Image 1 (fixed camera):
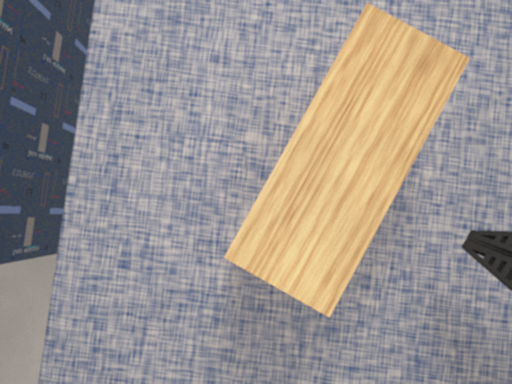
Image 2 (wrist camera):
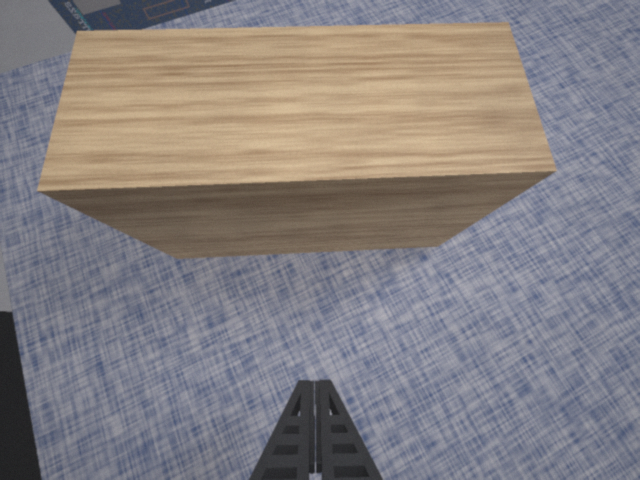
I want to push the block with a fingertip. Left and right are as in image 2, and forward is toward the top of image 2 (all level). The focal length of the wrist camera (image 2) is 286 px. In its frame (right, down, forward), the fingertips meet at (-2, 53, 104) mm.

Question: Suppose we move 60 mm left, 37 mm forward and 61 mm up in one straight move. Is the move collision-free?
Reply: Yes

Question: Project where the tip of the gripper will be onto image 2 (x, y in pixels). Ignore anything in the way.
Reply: (6, 236)

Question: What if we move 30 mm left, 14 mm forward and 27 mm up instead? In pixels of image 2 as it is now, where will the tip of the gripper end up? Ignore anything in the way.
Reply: (210, 349)
